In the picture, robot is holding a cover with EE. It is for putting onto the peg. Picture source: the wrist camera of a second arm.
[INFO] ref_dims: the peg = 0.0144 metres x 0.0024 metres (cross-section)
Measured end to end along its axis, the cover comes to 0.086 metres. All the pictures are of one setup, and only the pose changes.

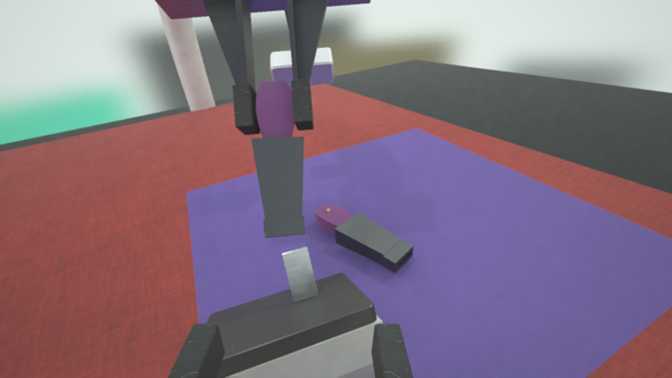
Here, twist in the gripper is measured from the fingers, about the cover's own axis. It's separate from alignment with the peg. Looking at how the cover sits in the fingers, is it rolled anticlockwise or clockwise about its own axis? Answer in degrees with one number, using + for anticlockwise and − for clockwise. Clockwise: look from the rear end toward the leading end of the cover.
10.7

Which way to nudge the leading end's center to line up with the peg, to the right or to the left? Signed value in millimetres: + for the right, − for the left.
3.0

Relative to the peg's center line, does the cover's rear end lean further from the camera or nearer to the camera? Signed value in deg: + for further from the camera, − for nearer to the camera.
4.4

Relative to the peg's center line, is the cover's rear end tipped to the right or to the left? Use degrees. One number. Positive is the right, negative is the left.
9.5

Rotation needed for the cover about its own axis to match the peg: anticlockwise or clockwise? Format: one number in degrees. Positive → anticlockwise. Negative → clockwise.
2.2
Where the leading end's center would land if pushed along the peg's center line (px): (288, 250)
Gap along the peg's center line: 8.9 mm

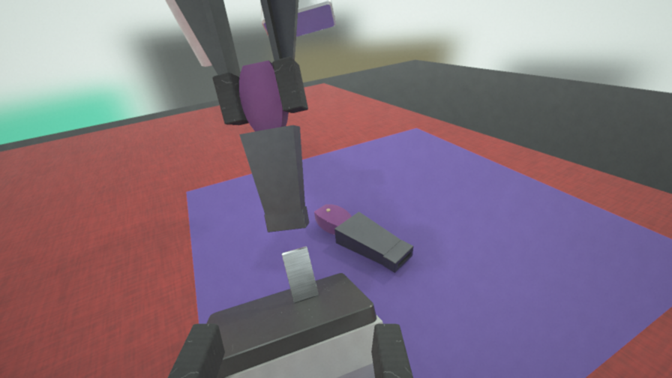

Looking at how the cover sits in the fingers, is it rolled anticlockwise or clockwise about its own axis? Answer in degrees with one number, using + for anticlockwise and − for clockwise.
-0.1

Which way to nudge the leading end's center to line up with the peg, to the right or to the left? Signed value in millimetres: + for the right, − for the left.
0.0

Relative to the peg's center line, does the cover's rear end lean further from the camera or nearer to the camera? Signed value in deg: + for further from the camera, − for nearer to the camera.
-6.6

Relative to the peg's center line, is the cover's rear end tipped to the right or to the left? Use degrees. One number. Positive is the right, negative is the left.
3.1

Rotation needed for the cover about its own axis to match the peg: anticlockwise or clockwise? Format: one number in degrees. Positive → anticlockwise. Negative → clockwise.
22.2
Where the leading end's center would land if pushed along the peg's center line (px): (294, 249)
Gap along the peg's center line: 12.7 mm

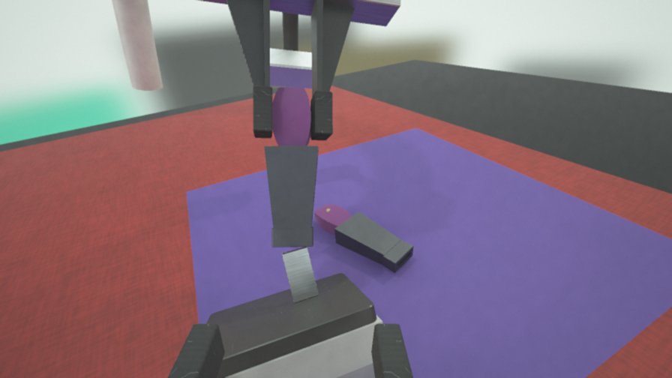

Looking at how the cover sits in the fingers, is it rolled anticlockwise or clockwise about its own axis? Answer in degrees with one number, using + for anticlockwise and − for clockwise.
-11.9

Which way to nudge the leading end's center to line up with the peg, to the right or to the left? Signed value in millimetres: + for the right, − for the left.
-0.1

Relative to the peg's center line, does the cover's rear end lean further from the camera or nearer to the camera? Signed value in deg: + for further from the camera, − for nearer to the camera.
2.7

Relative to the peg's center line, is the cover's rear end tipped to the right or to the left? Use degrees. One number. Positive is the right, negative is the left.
13.3

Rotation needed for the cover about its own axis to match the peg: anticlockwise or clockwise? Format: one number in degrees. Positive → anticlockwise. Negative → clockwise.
11.9
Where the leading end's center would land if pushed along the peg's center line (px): (294, 250)
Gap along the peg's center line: 2.8 mm

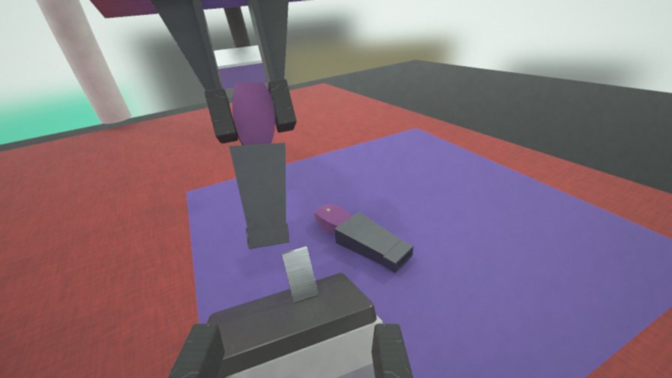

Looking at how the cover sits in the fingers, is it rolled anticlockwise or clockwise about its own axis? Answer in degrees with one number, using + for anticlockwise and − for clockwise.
3.7

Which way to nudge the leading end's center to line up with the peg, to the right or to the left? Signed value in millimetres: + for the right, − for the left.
12.6

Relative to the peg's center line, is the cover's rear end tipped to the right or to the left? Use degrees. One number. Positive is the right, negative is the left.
7.2

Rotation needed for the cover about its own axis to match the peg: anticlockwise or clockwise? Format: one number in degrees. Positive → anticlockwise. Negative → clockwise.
-3.7
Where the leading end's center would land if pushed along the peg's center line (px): (271, 256)
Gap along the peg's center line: 6.7 mm

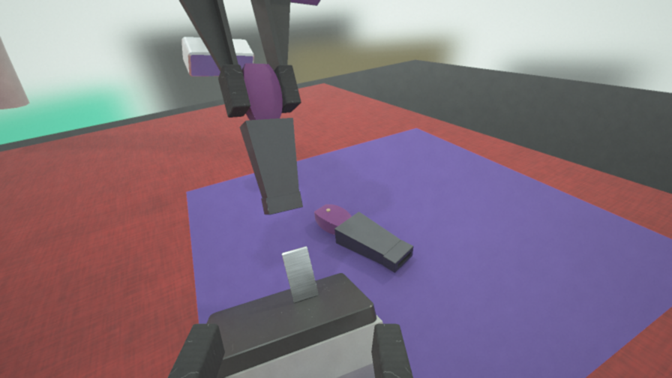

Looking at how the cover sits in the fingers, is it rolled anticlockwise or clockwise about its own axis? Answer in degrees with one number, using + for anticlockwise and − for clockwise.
0.0

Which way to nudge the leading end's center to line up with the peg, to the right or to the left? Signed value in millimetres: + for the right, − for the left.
0.4

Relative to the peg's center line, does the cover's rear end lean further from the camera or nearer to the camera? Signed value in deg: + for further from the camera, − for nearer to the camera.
-0.9

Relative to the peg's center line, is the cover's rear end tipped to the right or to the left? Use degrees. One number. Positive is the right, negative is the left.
2.6

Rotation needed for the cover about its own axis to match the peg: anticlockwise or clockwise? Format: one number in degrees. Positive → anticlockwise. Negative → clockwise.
-16.8
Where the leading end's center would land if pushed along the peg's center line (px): (292, 244)
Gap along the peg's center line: 21.3 mm

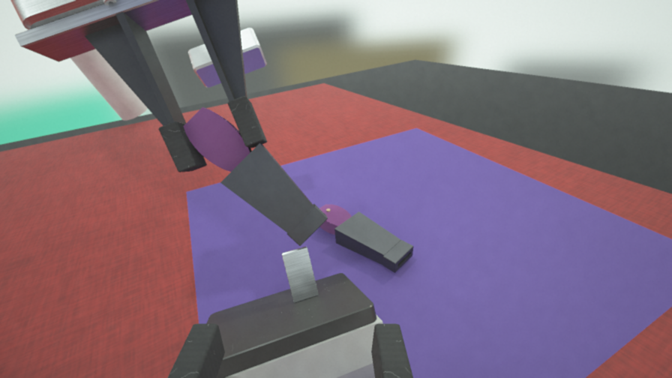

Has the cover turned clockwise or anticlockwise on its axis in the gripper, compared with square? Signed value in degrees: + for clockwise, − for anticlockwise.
-1.0

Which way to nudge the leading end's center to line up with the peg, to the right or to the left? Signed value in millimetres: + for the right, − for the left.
-12.9

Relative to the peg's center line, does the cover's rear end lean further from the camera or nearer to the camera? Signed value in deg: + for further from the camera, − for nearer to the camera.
-2.7

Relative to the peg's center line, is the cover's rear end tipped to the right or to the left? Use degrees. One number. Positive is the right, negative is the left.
-32.0

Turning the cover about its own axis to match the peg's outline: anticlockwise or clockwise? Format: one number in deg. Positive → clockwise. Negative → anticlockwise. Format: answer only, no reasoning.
-9.3
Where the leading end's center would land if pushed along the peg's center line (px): (316, 243)
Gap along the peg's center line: 7.5 mm

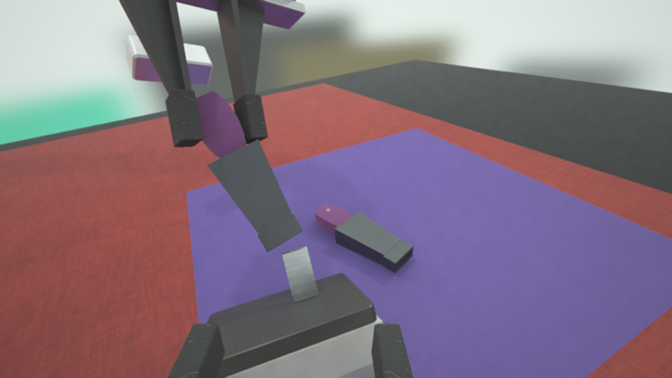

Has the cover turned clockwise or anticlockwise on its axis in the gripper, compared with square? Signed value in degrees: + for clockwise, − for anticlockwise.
26.2

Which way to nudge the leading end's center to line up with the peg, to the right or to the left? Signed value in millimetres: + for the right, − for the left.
3.7

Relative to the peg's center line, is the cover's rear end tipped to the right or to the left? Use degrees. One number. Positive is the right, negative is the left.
-16.0

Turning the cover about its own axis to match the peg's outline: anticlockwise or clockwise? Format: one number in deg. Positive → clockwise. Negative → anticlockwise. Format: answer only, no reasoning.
1.6
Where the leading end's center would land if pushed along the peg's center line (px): (287, 252)
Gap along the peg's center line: 6.7 mm
